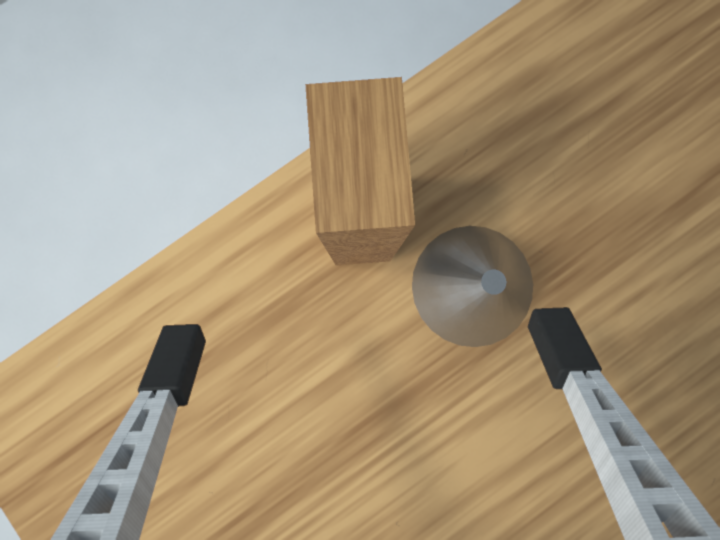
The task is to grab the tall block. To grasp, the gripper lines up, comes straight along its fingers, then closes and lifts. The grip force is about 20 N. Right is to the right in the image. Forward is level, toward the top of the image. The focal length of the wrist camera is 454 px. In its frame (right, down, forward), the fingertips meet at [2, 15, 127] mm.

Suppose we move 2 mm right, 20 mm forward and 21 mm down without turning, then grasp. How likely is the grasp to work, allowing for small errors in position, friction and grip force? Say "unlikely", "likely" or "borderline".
unlikely

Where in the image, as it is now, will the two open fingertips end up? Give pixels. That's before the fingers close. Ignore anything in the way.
[234, 268] and [511, 256]

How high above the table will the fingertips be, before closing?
78 mm

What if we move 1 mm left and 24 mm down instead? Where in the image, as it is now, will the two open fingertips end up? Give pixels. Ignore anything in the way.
[224, 328] and [498, 316]

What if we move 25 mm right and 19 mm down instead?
[301, 329] and [583, 316]

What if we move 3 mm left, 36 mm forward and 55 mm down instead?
[244, 235] and [467, 225]

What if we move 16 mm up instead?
[182, 336] and [552, 319]

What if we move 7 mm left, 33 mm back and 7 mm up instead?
[161, 465] and [514, 448]

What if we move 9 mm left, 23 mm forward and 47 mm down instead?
[224, 264] and [459, 253]

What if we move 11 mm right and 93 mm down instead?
[292, 321] and [480, 312]
